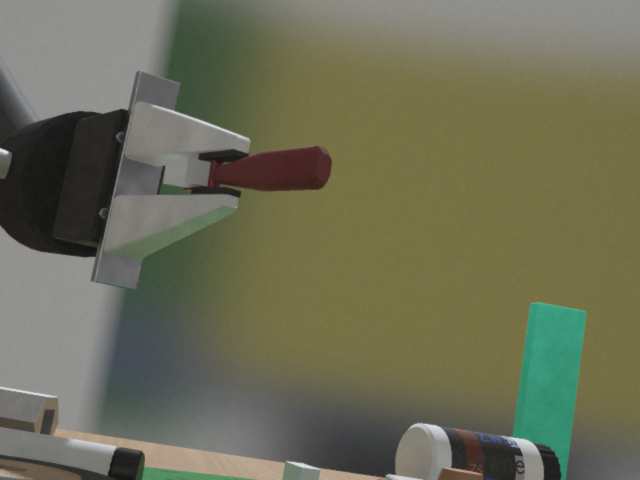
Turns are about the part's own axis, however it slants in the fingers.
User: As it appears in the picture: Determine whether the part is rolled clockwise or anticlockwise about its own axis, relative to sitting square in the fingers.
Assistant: Anticlockwise
